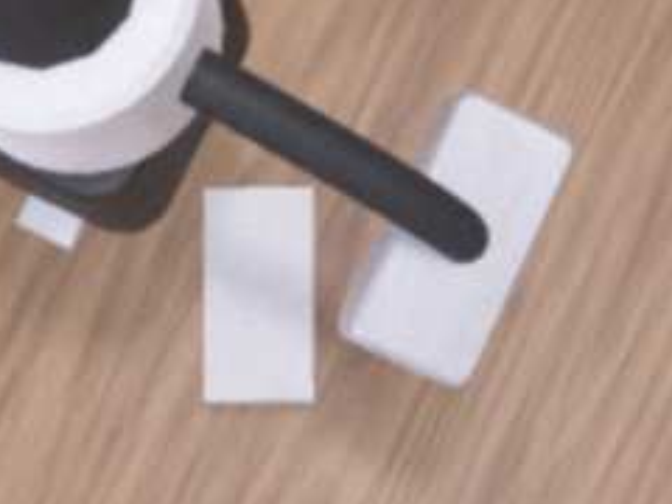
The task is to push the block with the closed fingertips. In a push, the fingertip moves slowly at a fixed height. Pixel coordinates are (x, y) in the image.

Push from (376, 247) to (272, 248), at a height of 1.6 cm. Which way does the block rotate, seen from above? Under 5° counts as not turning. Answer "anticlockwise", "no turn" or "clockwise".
anticlockwise
